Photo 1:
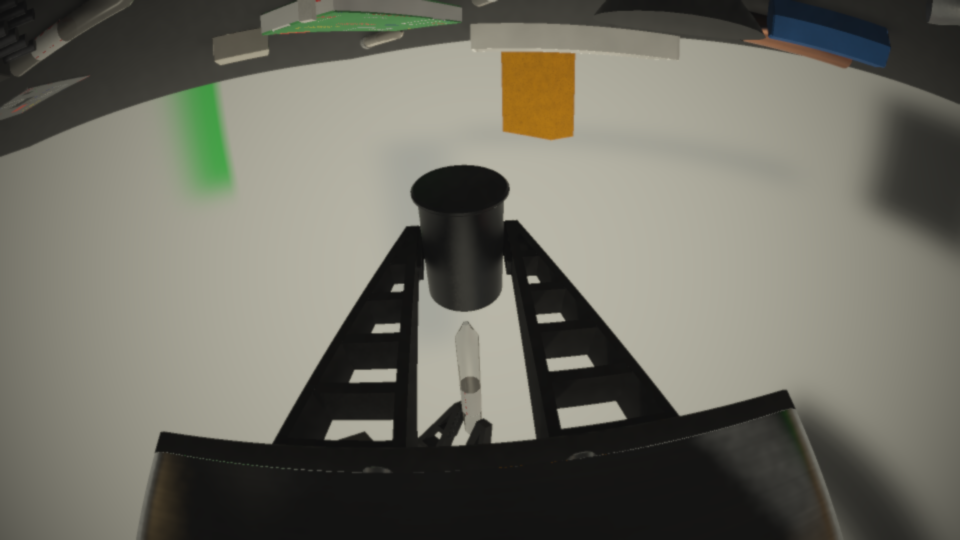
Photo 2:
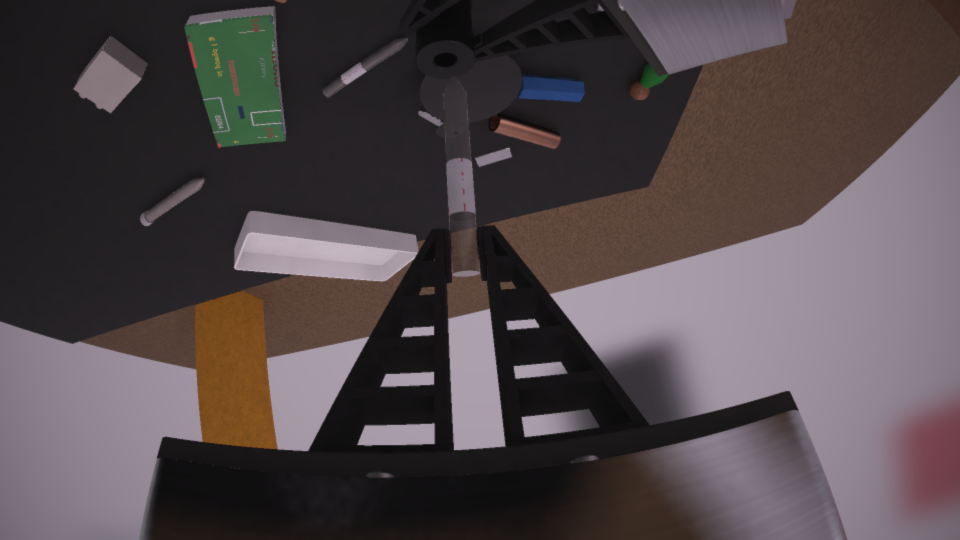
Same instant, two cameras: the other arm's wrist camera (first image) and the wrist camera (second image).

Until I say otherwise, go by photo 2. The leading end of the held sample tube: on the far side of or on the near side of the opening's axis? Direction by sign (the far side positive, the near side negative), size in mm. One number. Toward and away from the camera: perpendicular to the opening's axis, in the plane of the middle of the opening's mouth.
-3.6

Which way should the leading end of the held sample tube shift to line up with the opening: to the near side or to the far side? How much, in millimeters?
Far side, 3.6 mm

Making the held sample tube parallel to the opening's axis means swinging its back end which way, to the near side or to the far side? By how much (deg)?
0 degrees

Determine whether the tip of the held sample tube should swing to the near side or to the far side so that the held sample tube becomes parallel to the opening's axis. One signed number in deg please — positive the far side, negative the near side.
0
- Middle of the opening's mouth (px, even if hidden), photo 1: (465, 286)
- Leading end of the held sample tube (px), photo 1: (465, 323)
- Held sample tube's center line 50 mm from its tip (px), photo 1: (471, 403)
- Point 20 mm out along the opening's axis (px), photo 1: (468, 329)
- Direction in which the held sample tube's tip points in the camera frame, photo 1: [-0.02, -0.76, -0.64]
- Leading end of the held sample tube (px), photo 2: (453, 78)
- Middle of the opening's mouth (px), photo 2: (445, 61)
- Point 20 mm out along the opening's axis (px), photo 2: (447, 101)
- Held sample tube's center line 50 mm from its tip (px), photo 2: (461, 204)
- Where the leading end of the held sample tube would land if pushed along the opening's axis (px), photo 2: (452, 54)
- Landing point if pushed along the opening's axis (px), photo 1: (464, 296)
